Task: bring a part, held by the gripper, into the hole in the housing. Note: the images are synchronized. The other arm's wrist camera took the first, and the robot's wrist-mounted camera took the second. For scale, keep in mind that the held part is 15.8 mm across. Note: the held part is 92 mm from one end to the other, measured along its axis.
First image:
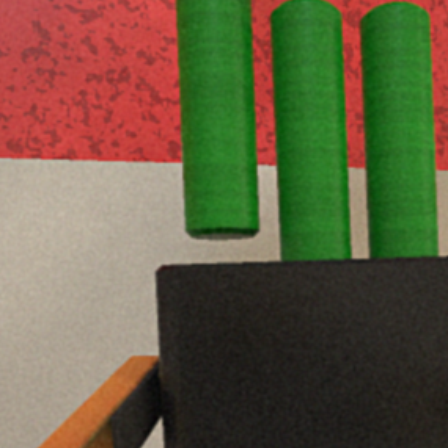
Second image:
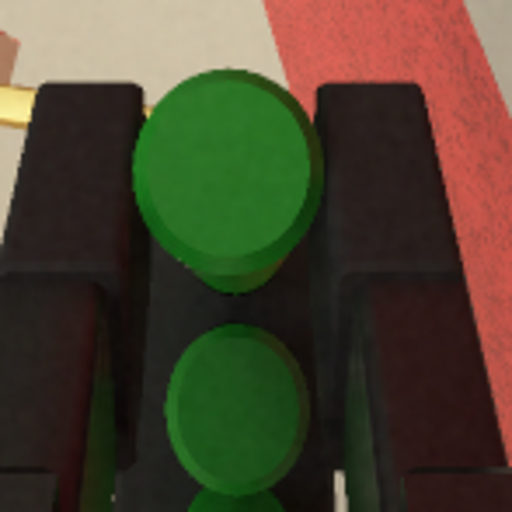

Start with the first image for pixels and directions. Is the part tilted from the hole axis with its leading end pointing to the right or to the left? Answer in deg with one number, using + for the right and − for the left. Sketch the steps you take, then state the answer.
Leading end at [223, 237]
30 mm back along its center line: [217, 95]
If it were straight, that would be at [216, 95]
The difference has a component of 1.0 px to the right
At about 4.82 px/mm, that's 1.0 / 4.82 = 0.2 mm
Its rear end leans asin(0.2 / 30) = 0° that way
Final answer: 0
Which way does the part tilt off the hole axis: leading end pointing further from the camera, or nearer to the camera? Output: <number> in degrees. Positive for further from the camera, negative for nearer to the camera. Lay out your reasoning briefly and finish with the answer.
Leading end at [223, 237]
30 mm back along its center line: [217, 95]
If it were straight, that would be at [216, 95]
The difference has a component of 0.5 px nearer to the camera
At about 1.63 px/mm, that's 0.5 / 1.63 = 0.3 mm
Its rear end leans asin(0.3 / 30) = 1° that way, so its leading end points further from the camera
Final answer: 1
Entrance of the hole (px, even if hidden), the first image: [224, 267]
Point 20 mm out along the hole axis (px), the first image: [219, 173]
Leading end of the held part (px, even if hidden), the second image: [235, 236]
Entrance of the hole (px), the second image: [235, 239]
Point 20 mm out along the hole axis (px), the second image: [235, 229]
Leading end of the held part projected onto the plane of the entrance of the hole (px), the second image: [235, 239]
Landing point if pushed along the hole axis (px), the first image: [224, 267]
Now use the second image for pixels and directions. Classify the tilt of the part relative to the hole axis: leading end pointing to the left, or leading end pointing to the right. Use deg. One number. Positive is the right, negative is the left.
1
